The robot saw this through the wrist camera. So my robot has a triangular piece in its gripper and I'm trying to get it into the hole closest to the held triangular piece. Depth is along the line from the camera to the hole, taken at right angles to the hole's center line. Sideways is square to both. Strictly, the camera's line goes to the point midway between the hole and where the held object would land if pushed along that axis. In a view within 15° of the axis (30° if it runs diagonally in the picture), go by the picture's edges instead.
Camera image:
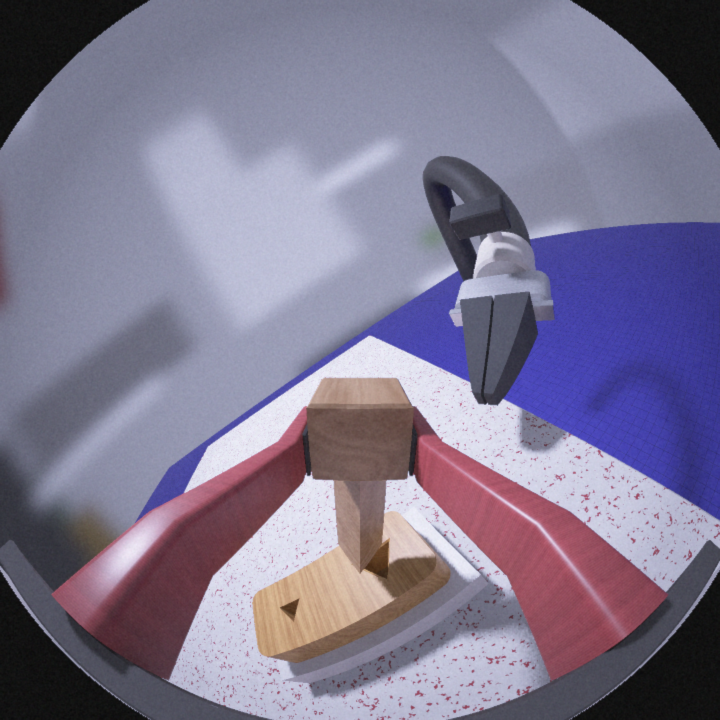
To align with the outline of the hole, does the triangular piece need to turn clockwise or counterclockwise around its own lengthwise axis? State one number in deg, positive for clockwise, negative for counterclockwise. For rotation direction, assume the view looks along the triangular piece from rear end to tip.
-21
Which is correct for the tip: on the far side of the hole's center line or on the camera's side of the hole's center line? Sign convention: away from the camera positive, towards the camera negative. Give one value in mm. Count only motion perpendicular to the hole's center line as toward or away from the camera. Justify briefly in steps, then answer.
Tip at (359, 554), hole at (375, 561)
Gap along the axis ≈ 16.9 mm
Pushed straight in, it lands at (377, 565)
Its miss has a component of 4.3 px towards the camera
Scale that way ≈ 1.53 px/mm
Offset = 4.3 / 1.53 = 2.8 mm
=> -2.8
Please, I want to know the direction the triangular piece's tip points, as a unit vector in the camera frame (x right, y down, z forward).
[0.00, 0.98, 0.19]
